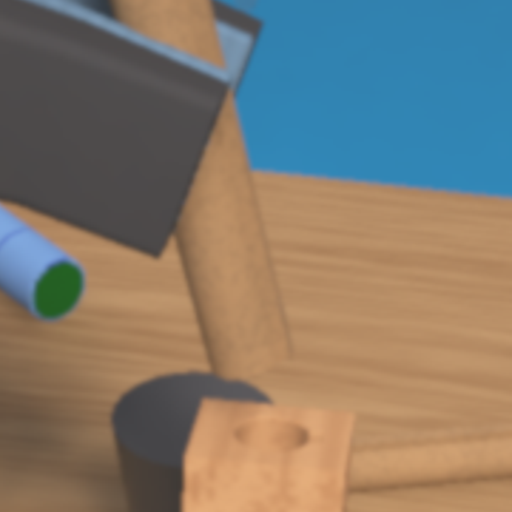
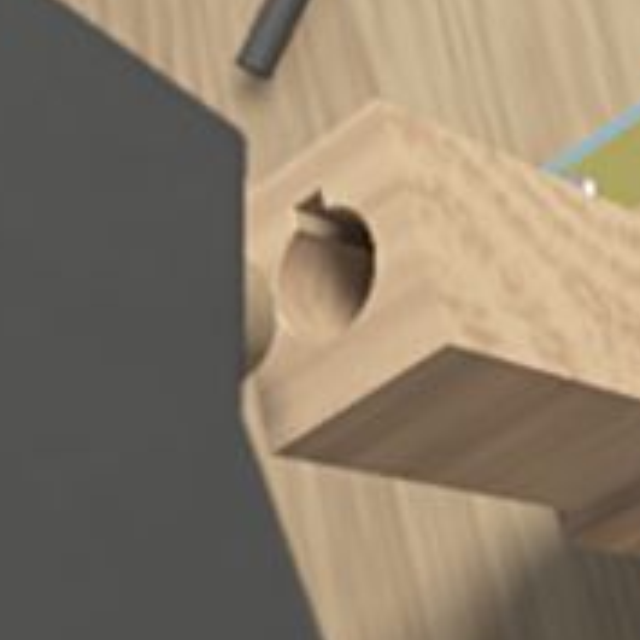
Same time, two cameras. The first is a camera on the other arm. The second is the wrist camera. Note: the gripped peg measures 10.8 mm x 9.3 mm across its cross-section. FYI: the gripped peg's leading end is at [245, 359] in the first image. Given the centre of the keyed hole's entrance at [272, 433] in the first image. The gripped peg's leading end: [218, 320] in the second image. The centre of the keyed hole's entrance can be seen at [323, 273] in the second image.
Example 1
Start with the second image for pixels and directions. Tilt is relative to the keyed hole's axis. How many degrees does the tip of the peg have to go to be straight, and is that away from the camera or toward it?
18.1°, toward the camera

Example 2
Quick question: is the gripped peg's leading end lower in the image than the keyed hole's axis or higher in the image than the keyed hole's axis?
lower

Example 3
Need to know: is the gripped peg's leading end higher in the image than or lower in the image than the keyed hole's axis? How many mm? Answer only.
lower, 5.0 mm

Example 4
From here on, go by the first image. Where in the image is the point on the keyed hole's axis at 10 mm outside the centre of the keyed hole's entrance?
[276, 362]

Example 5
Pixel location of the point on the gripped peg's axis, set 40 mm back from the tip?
[171, 75]

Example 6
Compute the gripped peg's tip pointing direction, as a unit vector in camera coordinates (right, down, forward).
[0.20, 0.71, 0.68]

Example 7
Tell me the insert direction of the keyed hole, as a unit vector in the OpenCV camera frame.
[-0.05, 0.84, 0.54]

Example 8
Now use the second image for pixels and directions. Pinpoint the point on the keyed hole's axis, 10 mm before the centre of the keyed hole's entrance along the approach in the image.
[222, 241]

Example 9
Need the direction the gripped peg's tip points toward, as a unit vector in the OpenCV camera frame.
[0.40, 0.23, 0.88]

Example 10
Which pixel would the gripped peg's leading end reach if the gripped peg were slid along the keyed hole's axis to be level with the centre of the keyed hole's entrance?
[307, 343]

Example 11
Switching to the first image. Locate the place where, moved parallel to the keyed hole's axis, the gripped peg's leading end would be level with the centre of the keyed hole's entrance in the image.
[242, 421]
